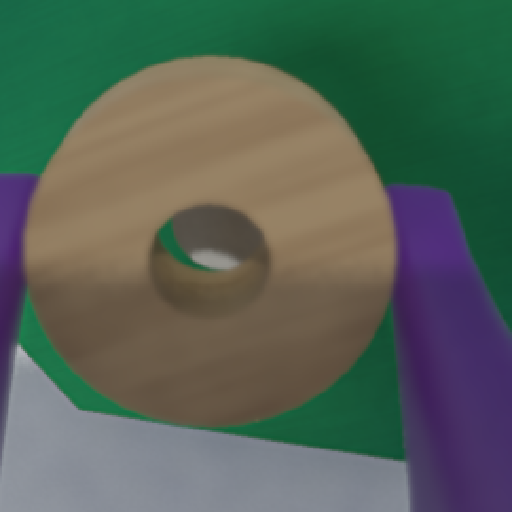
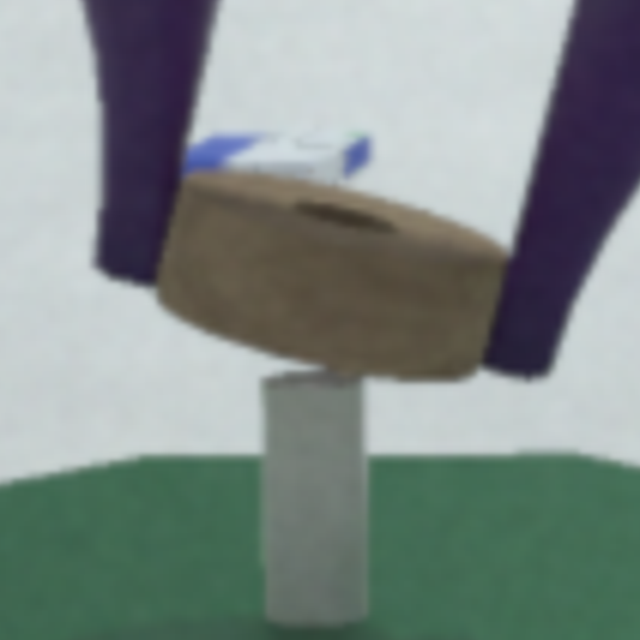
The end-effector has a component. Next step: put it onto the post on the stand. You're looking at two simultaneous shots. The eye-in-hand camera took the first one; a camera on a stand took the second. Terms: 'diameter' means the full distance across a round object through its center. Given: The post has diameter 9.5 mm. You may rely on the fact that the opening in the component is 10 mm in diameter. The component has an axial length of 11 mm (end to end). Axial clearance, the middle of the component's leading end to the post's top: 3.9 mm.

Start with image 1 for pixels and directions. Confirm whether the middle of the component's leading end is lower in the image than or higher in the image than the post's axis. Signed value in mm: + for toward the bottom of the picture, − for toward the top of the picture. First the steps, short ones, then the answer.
Leading end at (210, 220), post at (219, 222)
Gap along the axis ≈ 3.9 mm
Pushed straight on, it lands at (221, 208)
Its miss has a component of 13.9 px toward the top of the picture
Scale that way ≈ 10.02 px/mm
Offset = 13.9 / 10.02 = 1.4 mm
So: -1.4
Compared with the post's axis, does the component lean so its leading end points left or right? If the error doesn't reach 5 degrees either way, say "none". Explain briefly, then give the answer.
Leading end at (210, 220)
10 mm back along its center line: (209, 257)
If it were straight, that would be at (178, 256)
The difference has a component of 29.9 px right
At about 11.73 px/mm, that's 29.9 / 11.73 = 2.5 mm
Its back end leans asin(2.5 / 10) = 14° that way, so its leading end points left
So: Left
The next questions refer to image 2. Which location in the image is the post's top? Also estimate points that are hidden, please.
(313, 379)
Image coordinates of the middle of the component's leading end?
(315, 334)
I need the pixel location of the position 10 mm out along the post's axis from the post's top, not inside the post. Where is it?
(311, 272)
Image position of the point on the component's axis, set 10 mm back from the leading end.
(341, 229)
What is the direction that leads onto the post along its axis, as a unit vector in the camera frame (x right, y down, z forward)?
[0.04, 0.96, 0.28]
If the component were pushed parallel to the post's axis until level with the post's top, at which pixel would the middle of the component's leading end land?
(316, 377)
